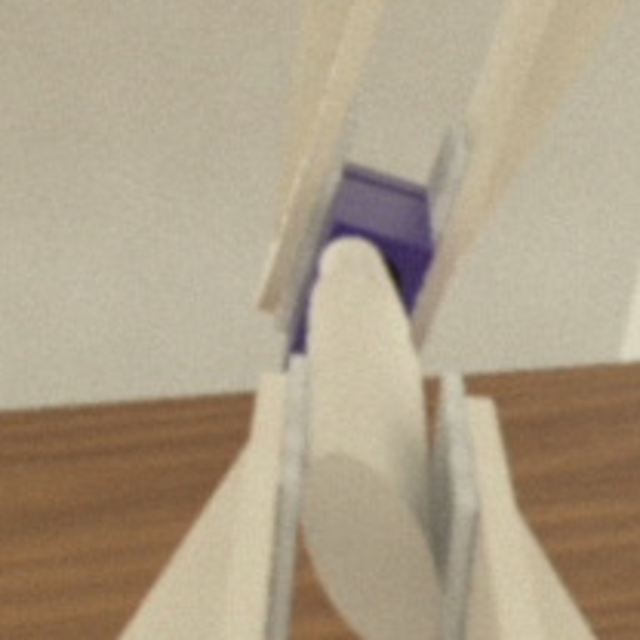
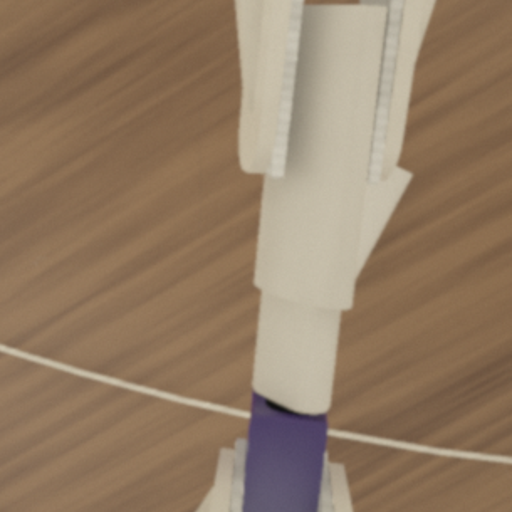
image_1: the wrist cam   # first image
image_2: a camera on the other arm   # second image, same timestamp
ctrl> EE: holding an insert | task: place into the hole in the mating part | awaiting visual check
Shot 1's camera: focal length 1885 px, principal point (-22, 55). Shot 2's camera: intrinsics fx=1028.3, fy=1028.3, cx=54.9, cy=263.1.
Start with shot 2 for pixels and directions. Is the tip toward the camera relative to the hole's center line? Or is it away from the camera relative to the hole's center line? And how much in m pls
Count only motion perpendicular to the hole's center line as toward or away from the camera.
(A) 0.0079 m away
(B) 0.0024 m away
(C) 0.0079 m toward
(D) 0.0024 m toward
D
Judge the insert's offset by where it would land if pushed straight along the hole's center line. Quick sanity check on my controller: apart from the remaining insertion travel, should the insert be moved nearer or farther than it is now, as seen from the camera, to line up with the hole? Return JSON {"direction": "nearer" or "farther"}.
{"direction": "farther"}
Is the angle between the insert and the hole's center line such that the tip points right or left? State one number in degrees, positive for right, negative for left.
0
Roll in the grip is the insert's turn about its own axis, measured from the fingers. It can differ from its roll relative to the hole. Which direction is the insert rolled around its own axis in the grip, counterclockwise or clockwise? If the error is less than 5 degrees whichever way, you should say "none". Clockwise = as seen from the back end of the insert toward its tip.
Counterclockwise
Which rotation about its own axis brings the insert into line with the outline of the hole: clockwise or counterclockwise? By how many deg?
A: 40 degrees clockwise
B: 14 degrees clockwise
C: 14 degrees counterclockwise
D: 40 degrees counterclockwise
A
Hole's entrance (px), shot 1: (357, 313)
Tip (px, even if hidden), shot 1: (364, 295)
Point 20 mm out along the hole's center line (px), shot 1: (356, 392)
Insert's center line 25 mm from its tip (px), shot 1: (366, 395)
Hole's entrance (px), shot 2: (289, 399)
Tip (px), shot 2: (289, 398)
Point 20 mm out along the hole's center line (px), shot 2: (304, 264)
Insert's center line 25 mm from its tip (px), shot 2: (308, 226)
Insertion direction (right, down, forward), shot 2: [-0.06, 0.98, 0.20]
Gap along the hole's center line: 0.0009 m
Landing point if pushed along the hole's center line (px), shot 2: (289, 404)
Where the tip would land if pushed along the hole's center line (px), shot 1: (364, 292)
